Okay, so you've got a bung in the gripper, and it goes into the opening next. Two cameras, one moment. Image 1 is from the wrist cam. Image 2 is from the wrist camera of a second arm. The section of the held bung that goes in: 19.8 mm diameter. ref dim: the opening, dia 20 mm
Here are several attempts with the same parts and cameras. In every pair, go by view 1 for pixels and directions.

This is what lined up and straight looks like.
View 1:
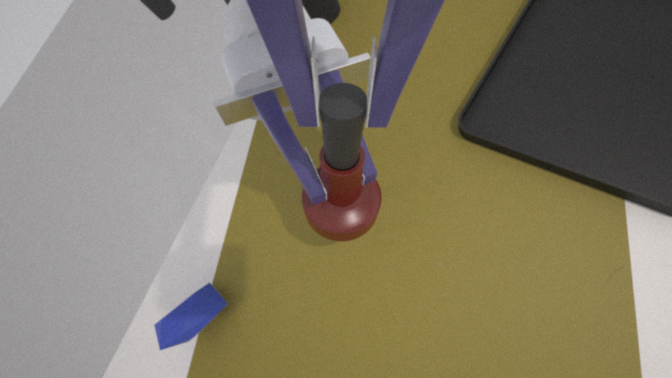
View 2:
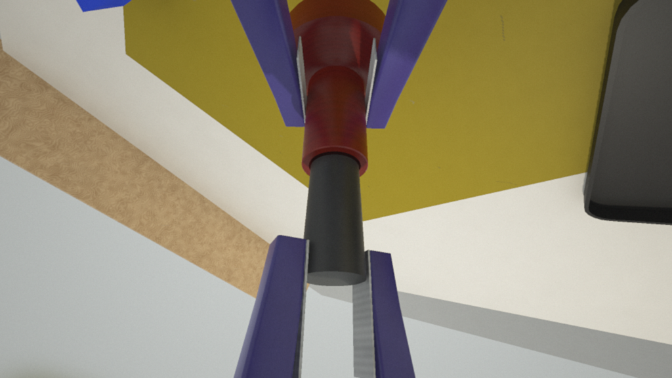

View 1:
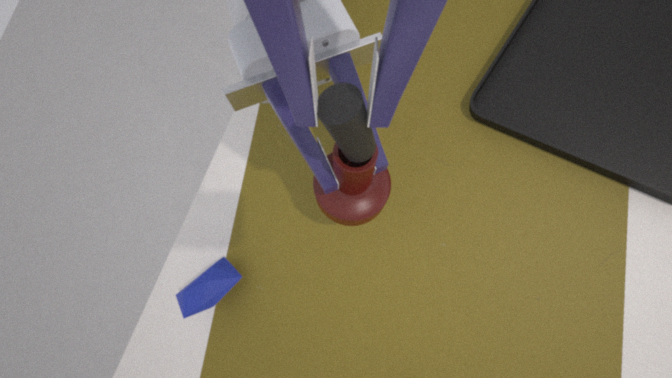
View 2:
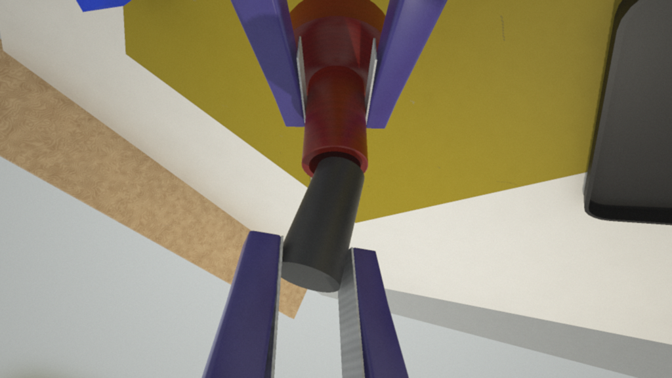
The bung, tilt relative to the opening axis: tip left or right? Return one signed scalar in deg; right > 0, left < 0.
15.8
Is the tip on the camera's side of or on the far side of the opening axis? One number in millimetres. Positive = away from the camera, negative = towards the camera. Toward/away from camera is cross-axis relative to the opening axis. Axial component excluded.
1.2
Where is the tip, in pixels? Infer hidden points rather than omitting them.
(359, 147)
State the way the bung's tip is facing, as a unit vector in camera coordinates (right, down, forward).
[0.29, 0.32, 0.90]
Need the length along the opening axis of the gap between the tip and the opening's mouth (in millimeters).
3.3 mm

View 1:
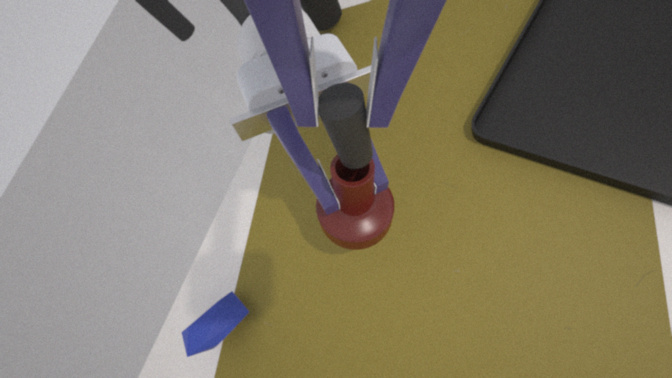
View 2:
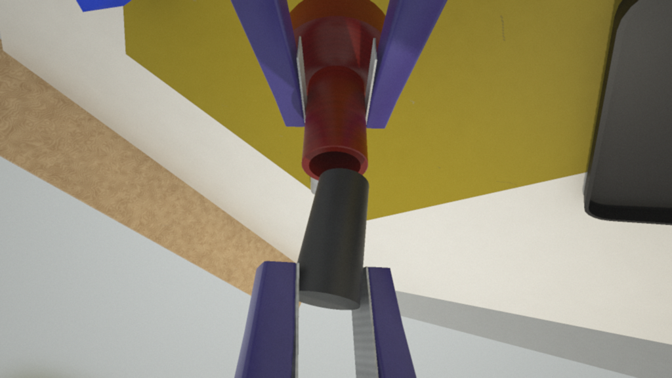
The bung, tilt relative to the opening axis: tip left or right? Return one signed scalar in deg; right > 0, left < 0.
8.6
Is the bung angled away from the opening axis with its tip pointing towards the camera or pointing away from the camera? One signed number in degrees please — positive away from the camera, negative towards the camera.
0.3
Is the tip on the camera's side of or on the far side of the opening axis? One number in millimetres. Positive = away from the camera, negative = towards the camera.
2.7
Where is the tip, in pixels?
(356, 154)
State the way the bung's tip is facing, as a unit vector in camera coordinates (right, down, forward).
[0.23, 0.45, 0.86]
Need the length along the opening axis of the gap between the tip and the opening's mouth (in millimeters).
8.3 mm

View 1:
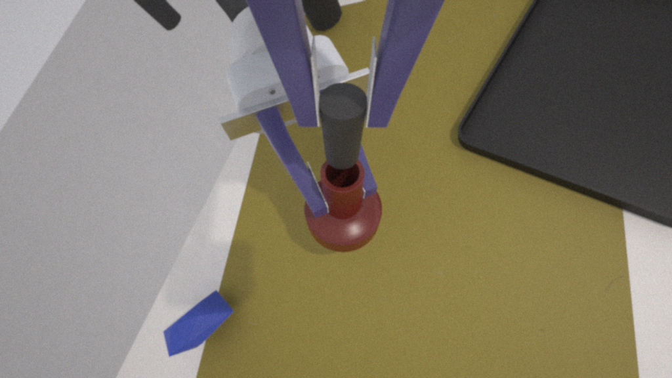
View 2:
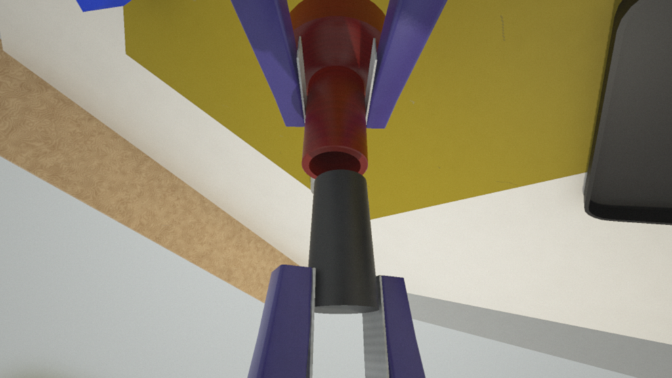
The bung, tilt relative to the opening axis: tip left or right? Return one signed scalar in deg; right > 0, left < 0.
-1.1
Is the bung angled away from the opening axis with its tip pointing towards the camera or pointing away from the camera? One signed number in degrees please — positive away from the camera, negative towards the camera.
0.2
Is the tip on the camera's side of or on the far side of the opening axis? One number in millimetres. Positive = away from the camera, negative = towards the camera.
5.2
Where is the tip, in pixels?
(342, 154)
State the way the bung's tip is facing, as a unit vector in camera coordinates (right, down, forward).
[0.01, 0.45, 0.89]
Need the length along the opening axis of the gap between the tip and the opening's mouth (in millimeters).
10.3 mm

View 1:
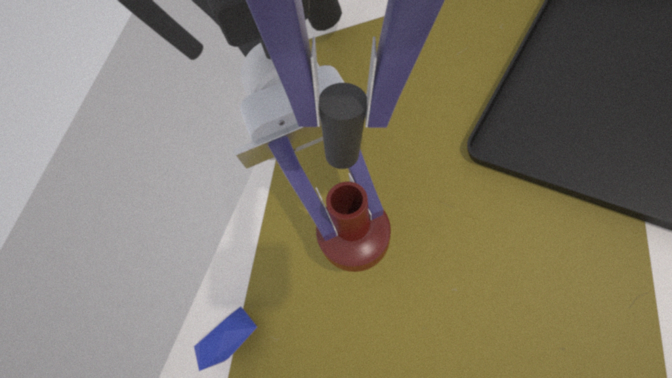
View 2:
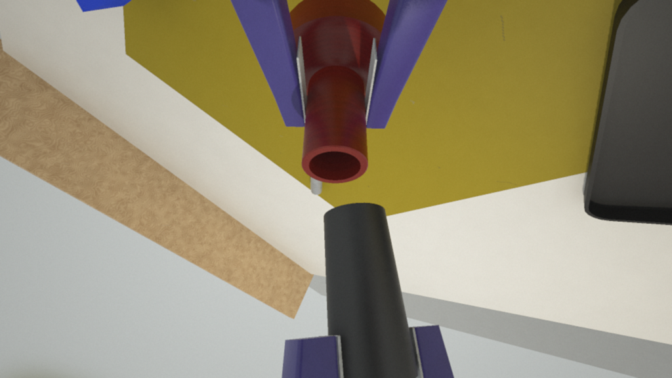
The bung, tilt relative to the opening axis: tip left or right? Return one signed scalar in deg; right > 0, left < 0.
-6.3
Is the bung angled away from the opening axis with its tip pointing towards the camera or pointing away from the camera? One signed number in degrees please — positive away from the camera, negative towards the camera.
2.3
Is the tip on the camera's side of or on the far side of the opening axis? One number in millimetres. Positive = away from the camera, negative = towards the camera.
14.6
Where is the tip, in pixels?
(342, 154)
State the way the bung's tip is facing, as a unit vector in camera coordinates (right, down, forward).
[0.01, 0.45, 0.89]
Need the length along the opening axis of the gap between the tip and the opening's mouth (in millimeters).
26.2 mm

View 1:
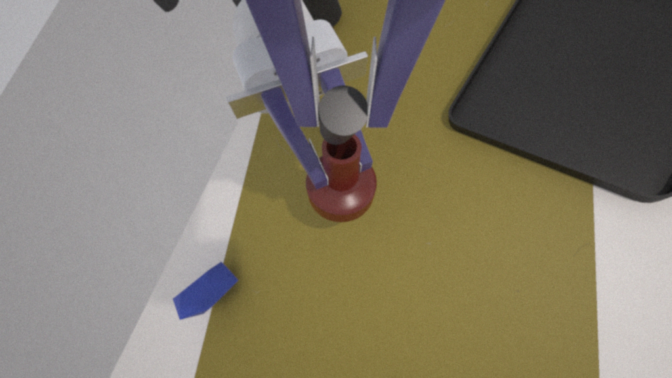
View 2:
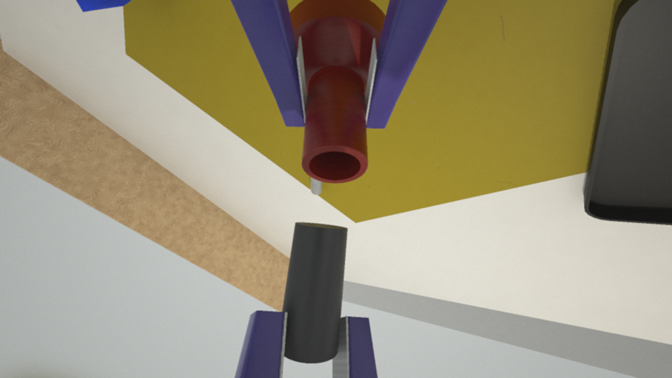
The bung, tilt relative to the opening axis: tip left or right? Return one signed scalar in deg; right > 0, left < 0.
-5.2
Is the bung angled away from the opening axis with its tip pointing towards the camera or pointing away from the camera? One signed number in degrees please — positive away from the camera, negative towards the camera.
26.3
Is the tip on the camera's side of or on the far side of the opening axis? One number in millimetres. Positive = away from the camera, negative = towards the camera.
-3.2
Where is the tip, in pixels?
(336, 128)
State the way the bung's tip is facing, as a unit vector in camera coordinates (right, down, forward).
[-0.08, -0.03, 1.00]
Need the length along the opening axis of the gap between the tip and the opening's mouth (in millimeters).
23.6 mm
